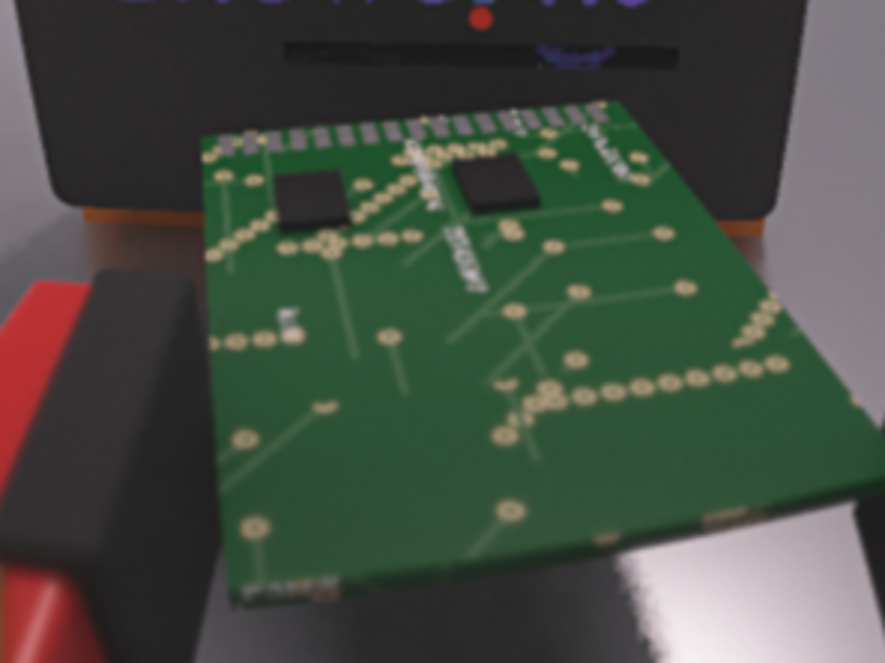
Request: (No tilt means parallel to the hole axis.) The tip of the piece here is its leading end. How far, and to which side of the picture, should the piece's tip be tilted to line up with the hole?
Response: 14° to the right
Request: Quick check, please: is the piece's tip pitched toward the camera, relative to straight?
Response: No
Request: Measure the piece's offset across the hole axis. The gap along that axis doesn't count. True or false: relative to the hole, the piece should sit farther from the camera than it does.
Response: False
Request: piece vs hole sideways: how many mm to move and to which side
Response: 5 mm, right
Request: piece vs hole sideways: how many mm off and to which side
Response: 5 mm, left
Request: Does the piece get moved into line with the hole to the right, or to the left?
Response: right
